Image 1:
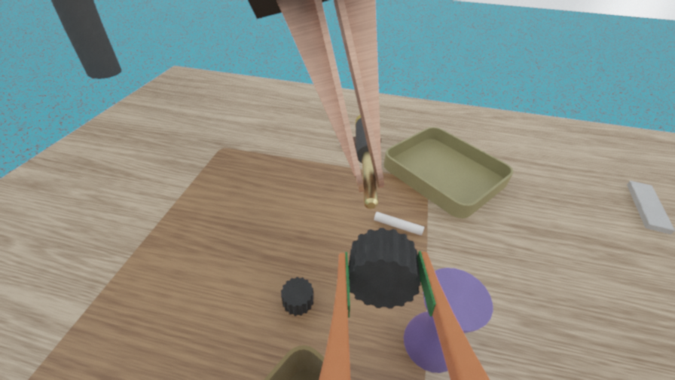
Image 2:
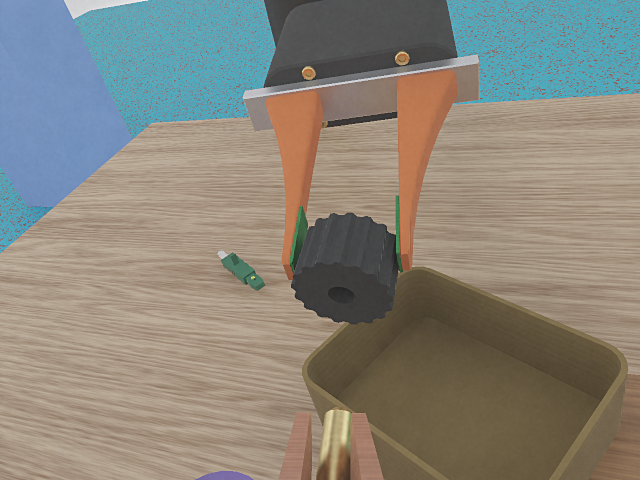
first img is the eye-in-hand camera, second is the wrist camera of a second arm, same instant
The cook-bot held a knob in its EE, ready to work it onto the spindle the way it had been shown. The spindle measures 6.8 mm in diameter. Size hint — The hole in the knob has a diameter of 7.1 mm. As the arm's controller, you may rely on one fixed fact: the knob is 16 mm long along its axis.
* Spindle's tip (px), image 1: (371, 205)
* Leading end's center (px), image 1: (383, 252)
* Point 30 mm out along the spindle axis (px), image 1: (374, 252)
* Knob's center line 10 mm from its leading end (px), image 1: (382, 272)
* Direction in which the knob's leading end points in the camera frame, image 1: [0.13, -0.56, 0.82]
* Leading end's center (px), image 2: (341, 295)
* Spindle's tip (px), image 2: (341, 411)
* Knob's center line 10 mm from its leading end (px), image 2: (348, 264)
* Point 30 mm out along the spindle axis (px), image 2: (354, 299)
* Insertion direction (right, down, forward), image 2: [-0.13, 0.71, -0.70]
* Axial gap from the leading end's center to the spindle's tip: 30.8 mm
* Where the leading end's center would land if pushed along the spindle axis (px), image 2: (325, 408)
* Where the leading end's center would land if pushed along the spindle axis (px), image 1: (378, 204)

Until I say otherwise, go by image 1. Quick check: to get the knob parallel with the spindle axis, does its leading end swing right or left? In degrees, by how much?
5° left

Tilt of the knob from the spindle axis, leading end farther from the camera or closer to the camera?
Farther

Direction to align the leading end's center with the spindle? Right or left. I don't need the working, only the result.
Left

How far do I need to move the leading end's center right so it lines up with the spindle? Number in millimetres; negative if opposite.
-3.4
